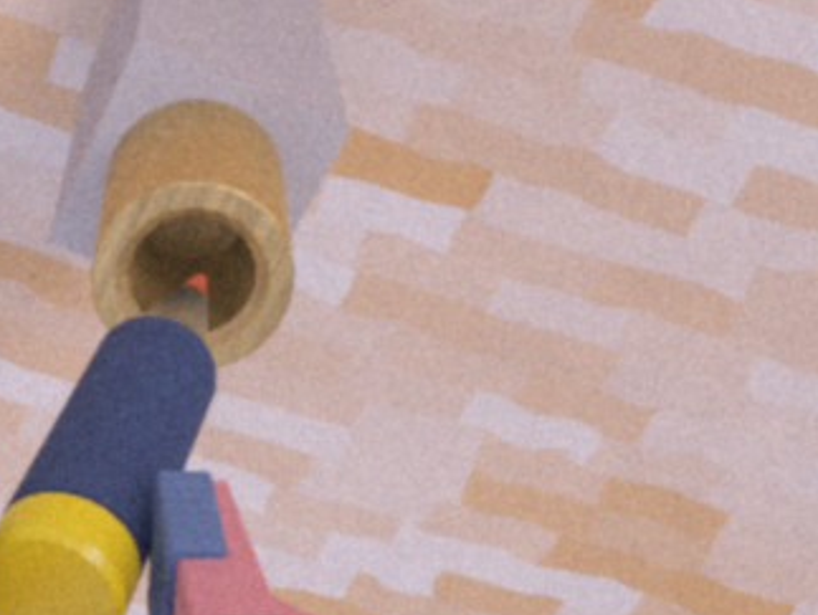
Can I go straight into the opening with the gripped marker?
No. Swing the gripped marker's back end 11° right, pivoting on its leading end. Shift the gripped marker 1 mm left and 1 mm to the far side. Then push it straight in.
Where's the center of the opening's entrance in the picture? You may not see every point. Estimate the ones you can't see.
(191, 281)
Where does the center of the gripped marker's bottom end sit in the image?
(200, 278)
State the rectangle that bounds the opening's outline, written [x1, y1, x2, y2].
[127, 220, 256, 339]
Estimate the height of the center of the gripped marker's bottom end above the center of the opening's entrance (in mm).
1
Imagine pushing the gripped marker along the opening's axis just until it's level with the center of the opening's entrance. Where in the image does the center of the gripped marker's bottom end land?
(200, 275)
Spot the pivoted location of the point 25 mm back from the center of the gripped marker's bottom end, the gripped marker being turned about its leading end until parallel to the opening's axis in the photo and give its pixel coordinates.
(199, 350)
